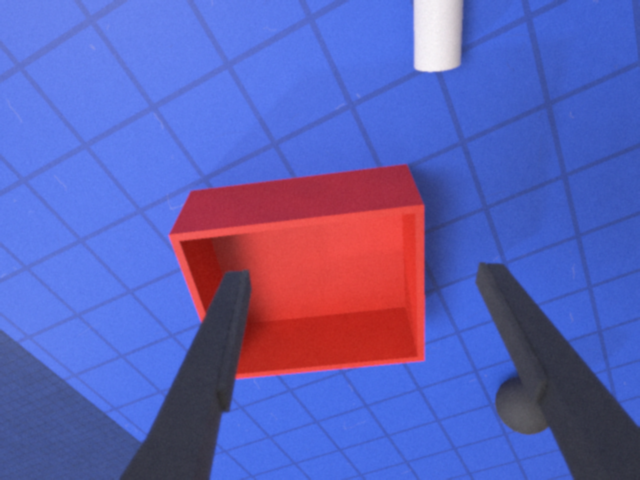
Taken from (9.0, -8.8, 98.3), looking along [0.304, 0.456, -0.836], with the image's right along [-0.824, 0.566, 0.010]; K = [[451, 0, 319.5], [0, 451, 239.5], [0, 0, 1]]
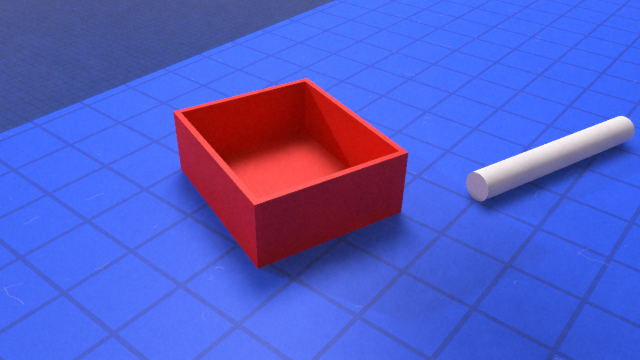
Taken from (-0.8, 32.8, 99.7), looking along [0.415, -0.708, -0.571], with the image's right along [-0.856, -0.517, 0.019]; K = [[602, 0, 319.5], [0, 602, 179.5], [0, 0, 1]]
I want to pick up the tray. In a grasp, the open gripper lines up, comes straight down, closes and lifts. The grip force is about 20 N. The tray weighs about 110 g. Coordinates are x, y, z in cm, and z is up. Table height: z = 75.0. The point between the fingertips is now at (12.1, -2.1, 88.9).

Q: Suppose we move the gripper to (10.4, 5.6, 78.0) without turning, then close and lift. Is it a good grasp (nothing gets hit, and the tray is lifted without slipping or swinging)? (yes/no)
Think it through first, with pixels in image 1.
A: Open fingertips: (392, 231) and (503, 227)
Their height above the table: 3.0 cm
Way in: clear.
The fingers overlap it by 1.7 cm from their tips.
Width at the pads: 0.3 cm
Once gripped, the pads press on it head-on.
Weight: about 110 g
Center of mass: (310, 270), 6.6 cm horizontally from the middle of where it's gripped
The pads can hold that.
Answer: yes
